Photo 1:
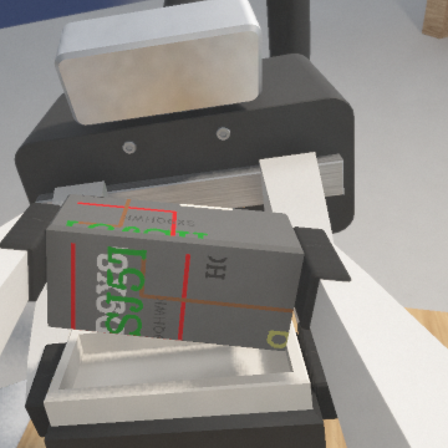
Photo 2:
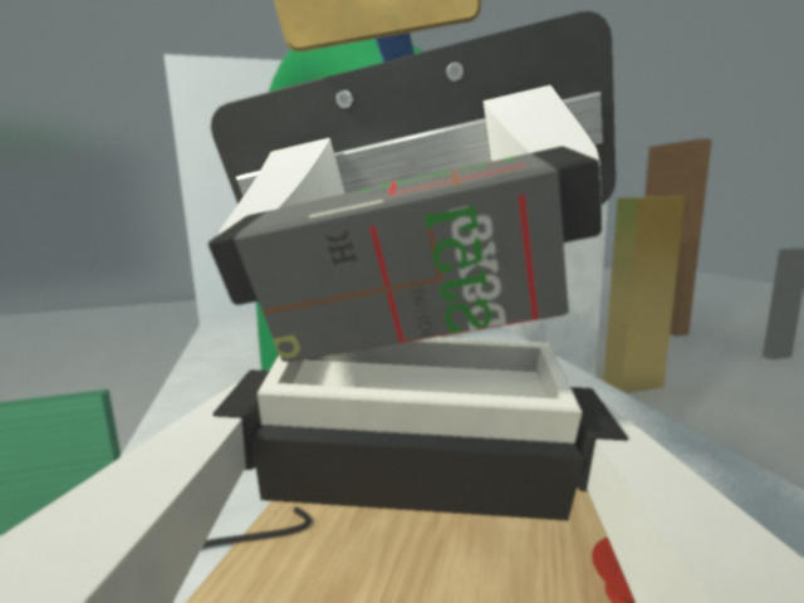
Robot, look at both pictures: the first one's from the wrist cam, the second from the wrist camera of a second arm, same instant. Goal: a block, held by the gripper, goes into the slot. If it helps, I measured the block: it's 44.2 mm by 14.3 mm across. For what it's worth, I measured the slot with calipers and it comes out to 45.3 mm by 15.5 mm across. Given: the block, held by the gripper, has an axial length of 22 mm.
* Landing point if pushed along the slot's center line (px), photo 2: (418, 364)
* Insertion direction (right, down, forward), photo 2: [-0.02, 0.90, 0.43]
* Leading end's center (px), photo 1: (167, 315)
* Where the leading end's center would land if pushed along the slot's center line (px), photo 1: (174, 350)
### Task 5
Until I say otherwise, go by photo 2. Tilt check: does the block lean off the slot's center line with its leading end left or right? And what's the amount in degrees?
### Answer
Right, 14.0 degrees
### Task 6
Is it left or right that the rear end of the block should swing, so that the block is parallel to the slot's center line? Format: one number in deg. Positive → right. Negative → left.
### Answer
14.0
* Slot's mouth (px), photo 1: (174, 350)
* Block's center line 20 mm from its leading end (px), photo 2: (393, 202)
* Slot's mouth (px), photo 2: (418, 364)
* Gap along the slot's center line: 8.6 mm
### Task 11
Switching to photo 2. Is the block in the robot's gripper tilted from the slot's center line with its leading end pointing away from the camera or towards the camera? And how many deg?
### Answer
Towards, 0.2 degrees
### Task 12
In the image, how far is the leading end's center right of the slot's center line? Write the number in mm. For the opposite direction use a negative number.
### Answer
0.0
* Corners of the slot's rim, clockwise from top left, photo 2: (302, 335), (540, 347), (562, 399), (277, 383)
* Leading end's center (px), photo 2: (420, 320)
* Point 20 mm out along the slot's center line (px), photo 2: (423, 255)
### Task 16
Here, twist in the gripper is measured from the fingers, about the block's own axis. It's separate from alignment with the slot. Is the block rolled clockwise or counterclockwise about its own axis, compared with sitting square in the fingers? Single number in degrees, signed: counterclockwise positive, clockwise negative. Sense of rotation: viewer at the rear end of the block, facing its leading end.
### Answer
0.0
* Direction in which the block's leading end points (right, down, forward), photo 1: [-0.07, 0.95, 0.32]
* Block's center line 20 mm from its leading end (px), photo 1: (174, 227)
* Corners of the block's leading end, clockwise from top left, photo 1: (70, 285), (269, 305), (280, 351), (52, 327)
